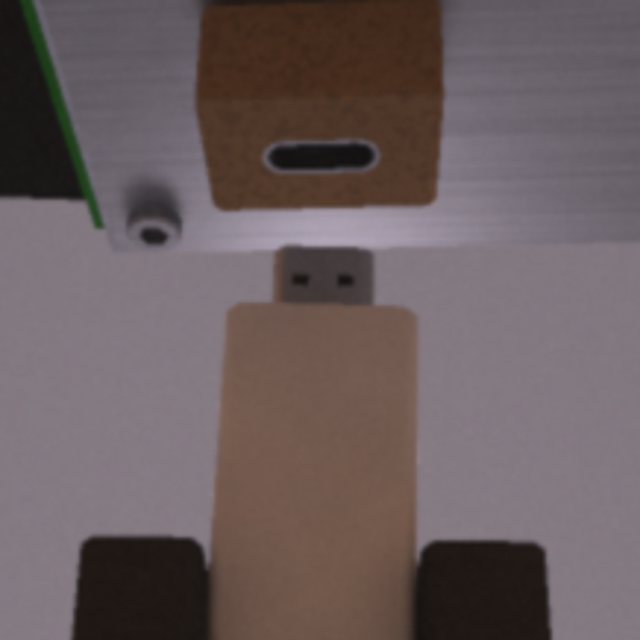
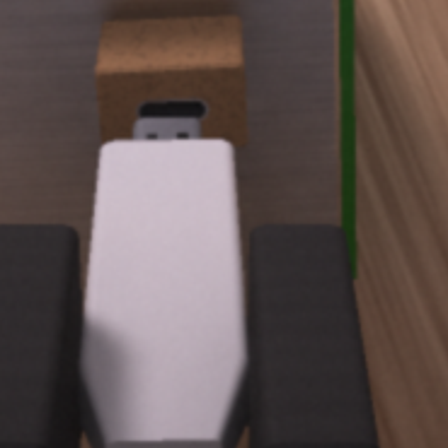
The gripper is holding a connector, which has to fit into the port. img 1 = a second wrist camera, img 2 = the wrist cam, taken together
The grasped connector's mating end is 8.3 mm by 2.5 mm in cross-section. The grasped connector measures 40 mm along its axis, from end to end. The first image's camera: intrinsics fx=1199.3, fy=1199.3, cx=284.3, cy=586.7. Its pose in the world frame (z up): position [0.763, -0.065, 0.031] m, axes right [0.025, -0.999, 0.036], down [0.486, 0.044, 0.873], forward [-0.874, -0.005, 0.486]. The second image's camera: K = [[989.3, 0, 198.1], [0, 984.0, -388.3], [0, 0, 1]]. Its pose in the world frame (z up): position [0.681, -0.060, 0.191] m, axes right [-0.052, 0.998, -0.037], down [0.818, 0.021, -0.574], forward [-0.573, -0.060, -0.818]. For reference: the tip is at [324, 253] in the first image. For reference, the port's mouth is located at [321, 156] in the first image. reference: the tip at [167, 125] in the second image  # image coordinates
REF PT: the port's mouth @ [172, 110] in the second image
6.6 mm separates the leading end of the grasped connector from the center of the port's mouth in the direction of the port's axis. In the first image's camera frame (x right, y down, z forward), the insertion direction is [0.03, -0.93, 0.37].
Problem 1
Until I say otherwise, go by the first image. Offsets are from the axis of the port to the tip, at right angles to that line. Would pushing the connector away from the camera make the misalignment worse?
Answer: Yes
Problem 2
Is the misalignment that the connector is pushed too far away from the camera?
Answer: Yes
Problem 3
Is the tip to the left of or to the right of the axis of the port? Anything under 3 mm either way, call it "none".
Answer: none
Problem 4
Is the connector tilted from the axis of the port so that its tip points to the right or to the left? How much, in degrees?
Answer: right, 1°
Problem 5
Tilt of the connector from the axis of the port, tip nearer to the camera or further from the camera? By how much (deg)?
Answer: nearer, 4°
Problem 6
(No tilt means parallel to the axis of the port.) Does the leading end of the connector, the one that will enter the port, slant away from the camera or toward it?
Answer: toward
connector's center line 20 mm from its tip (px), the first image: [316, 476]
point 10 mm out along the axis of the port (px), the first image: [319, 257]
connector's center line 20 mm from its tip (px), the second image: [166, 263]
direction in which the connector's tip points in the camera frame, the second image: [-0.02, -0.20, 0.98]
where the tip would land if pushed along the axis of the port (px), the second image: [169, 85]
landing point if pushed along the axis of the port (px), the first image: [325, 189]
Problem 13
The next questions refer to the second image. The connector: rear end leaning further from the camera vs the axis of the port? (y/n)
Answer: no
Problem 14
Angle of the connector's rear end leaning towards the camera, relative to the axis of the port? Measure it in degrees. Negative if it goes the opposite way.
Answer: +4
